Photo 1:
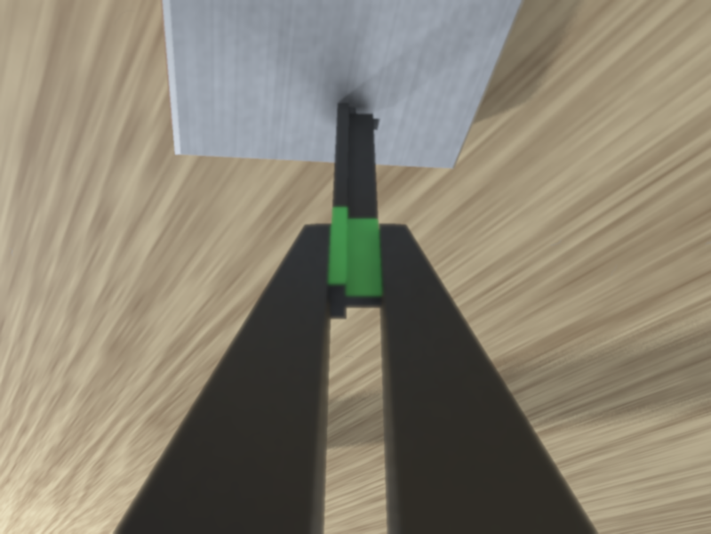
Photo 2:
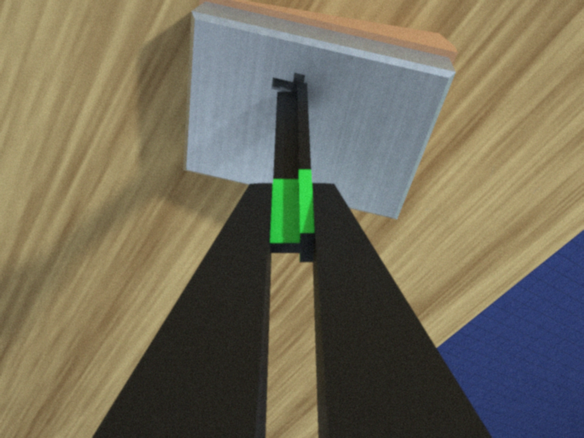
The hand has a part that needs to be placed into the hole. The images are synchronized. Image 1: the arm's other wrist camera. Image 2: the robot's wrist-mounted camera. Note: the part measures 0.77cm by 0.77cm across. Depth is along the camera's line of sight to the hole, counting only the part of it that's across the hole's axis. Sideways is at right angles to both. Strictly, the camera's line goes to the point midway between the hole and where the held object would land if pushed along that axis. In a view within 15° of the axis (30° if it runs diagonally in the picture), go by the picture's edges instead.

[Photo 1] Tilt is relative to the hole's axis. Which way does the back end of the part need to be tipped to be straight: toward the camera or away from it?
The back end needs to be tipped away from the camera.
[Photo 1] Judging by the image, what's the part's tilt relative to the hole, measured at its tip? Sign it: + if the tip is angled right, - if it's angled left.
6°
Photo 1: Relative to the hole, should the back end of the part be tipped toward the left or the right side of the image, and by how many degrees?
Toward the right side, 6 degrees
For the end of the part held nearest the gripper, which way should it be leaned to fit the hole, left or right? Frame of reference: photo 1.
right
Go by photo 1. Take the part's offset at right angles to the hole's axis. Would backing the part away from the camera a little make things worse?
No
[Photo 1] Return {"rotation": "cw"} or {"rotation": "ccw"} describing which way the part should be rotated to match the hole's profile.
{"rotation": "cw"}
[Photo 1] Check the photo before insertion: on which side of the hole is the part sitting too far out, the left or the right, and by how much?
The left, 1.1 mm
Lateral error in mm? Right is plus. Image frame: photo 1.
-1.1 mm
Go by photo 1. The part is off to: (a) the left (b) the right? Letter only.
a
